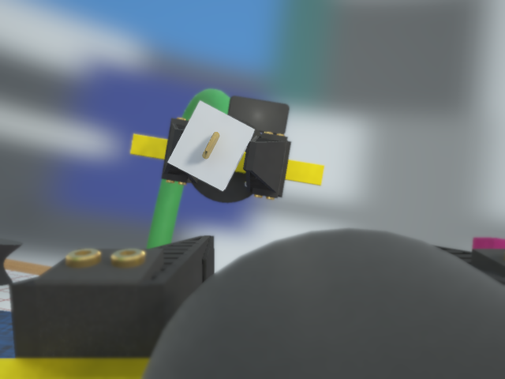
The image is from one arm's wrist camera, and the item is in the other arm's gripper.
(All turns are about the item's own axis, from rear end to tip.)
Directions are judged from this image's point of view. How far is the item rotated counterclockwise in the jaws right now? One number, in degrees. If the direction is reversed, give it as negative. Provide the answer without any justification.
-18
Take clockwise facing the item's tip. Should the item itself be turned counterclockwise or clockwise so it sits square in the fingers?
counterclockwise
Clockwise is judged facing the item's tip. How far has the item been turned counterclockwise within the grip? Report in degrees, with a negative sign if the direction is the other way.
-18
